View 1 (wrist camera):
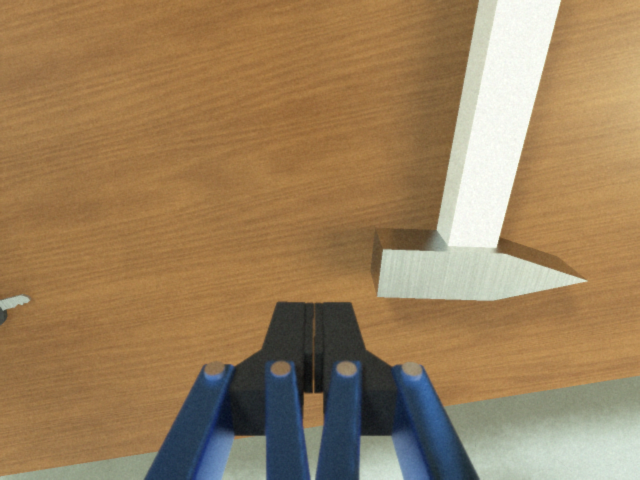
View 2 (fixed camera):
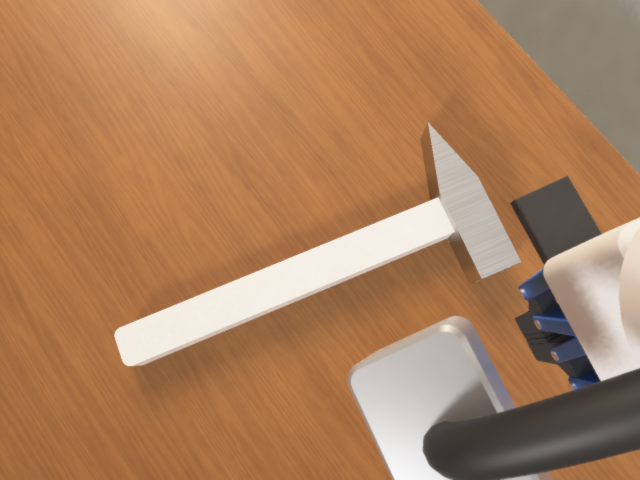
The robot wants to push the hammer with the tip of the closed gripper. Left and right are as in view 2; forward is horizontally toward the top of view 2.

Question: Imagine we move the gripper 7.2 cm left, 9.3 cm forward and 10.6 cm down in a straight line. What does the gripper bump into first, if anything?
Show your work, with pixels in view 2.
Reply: Path of the gripper's tip: (538, 333) to (372, 211)
Height above the table: 11.6 cm to 1.0 cm
After 14.0 cm, a finger hits the hammer at (378, 227).
Answer: The hammer
